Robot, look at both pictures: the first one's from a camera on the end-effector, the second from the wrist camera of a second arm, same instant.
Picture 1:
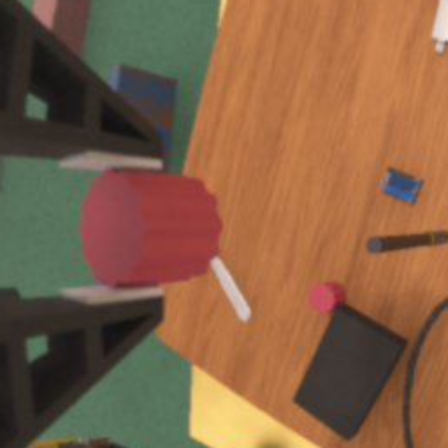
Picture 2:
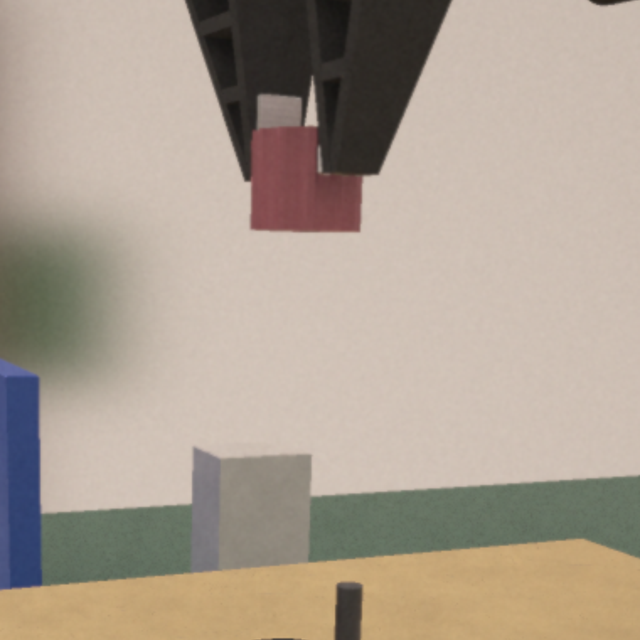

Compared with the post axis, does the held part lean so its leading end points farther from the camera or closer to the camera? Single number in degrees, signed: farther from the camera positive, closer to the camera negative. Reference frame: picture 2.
0
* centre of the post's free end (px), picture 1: (373, 245)
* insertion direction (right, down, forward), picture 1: [0.61, 0.03, 0.79]
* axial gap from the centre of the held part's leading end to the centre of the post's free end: 67.6 mm
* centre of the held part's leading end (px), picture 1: (184, 227)
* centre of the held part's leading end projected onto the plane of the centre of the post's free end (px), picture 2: (293, 582)
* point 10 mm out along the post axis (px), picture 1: (359, 247)
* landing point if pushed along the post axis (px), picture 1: (346, 226)
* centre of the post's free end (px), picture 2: (349, 585)
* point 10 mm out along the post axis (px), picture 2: (351, 535)
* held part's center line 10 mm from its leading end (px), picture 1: (143, 228)
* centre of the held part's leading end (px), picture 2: (305, 230)
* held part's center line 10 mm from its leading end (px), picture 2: (307, 175)
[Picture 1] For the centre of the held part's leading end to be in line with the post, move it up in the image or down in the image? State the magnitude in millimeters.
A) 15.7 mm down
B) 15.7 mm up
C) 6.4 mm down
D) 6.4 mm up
C
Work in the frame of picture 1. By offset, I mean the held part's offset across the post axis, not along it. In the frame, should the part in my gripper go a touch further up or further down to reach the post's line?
down
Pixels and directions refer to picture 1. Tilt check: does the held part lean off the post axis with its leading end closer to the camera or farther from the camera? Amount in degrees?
0°
